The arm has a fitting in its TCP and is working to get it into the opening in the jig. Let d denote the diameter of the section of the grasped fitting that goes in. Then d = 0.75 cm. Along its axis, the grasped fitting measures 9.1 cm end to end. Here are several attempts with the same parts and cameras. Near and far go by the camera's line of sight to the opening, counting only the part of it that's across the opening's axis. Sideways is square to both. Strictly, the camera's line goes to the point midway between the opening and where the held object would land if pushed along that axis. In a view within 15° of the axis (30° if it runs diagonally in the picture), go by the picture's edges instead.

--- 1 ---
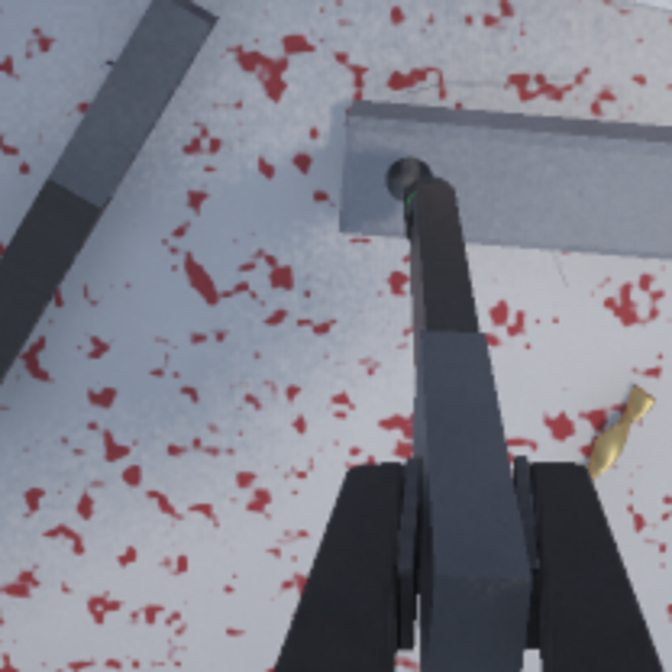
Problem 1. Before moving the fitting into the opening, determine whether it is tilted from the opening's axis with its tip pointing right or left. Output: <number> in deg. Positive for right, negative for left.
-4
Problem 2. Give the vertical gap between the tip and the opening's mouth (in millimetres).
17.0 mm

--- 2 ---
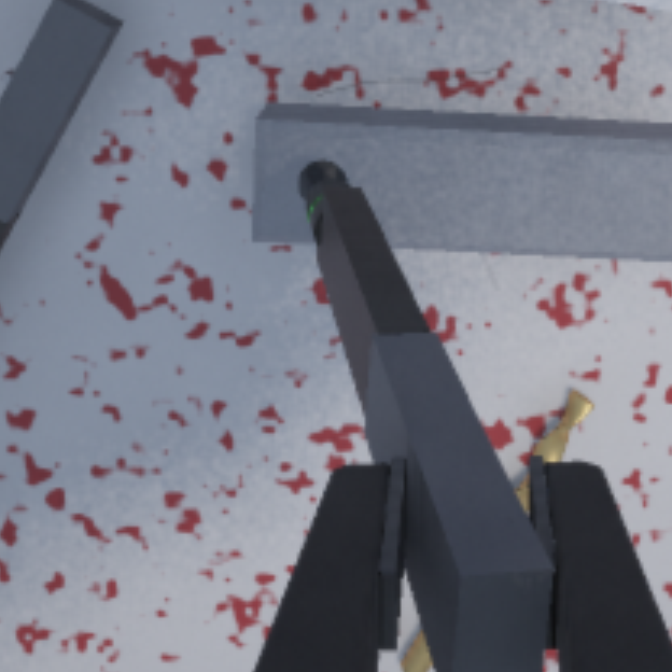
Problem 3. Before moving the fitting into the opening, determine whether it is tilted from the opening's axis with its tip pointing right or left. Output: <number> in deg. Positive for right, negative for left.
-13
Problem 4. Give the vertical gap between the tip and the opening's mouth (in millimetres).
11.9 mm

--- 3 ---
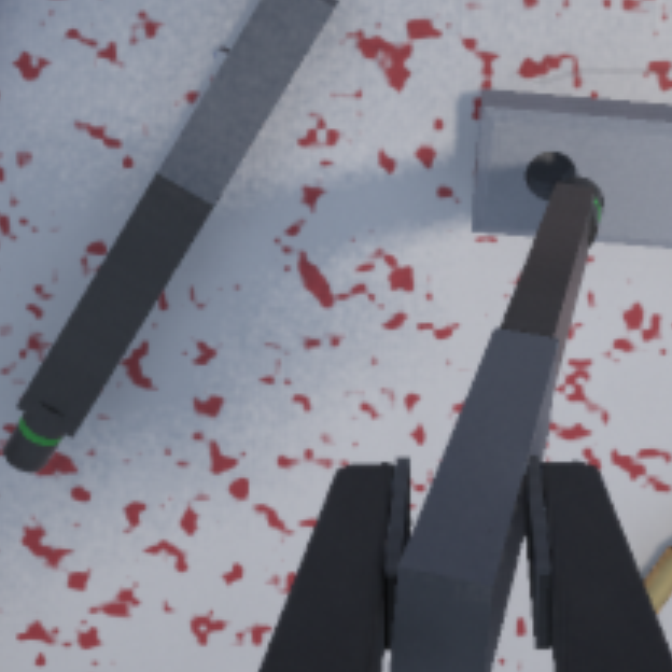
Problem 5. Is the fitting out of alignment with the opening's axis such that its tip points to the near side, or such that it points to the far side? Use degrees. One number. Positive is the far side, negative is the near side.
3
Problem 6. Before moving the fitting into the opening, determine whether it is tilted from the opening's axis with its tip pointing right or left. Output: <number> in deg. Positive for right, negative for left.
11
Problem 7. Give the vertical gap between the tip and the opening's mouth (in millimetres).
5.3 mm

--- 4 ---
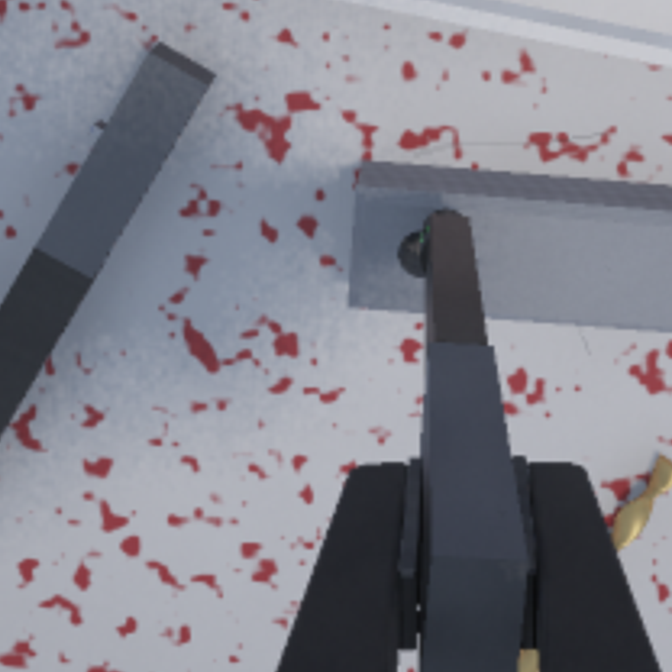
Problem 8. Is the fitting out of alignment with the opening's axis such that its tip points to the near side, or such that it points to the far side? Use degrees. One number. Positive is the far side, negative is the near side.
7
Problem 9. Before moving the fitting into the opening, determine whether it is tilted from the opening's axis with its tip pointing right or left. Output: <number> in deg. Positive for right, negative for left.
-2
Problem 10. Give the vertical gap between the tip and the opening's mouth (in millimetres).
2.8 mm

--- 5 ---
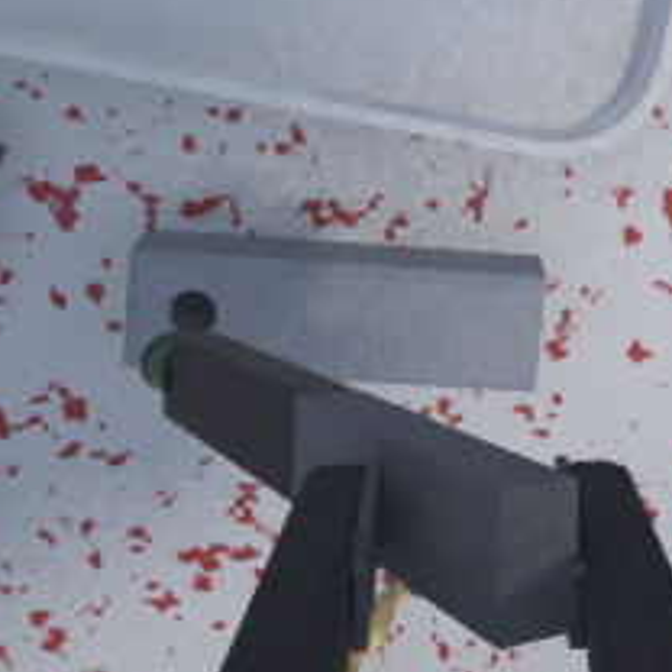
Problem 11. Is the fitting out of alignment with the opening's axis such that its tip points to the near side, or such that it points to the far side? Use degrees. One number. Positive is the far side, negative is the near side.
25
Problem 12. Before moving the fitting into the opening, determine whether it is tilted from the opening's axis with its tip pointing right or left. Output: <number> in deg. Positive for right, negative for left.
-18
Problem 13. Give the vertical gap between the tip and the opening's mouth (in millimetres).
27.5 mm

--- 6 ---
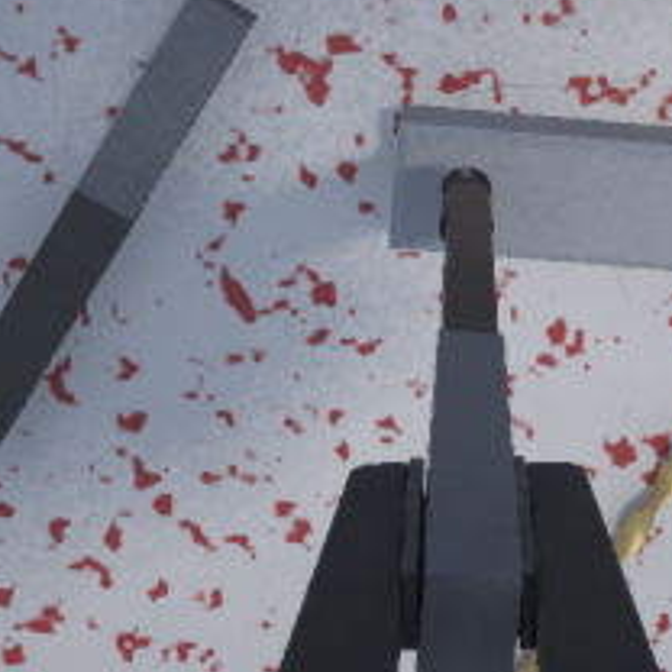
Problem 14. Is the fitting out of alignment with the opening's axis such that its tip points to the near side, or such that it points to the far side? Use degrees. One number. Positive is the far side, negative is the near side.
0
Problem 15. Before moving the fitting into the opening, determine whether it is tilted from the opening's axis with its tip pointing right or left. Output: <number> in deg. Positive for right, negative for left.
0
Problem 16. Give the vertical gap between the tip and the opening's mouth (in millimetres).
3.5 mm
